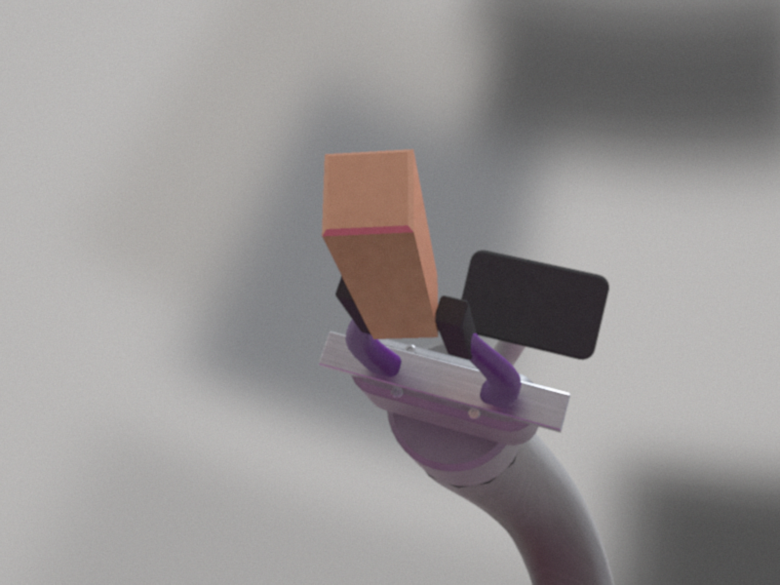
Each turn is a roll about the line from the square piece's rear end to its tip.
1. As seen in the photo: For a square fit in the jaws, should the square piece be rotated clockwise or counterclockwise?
Clockwise
